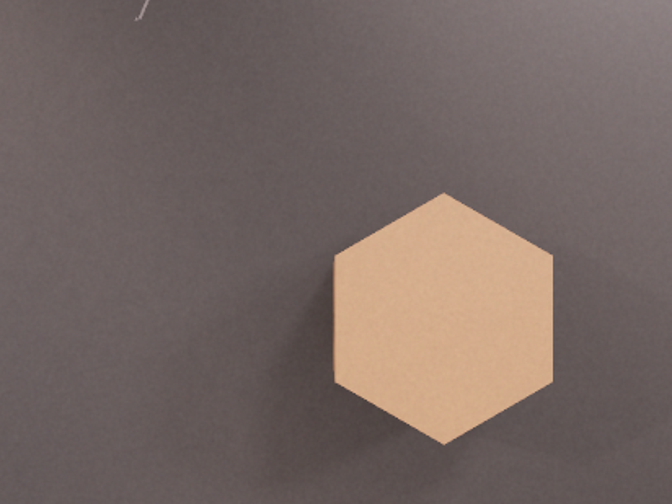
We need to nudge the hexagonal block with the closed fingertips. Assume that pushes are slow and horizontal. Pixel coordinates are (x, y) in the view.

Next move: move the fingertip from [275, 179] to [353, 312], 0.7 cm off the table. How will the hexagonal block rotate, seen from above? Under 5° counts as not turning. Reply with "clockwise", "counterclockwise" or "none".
counterclockwise
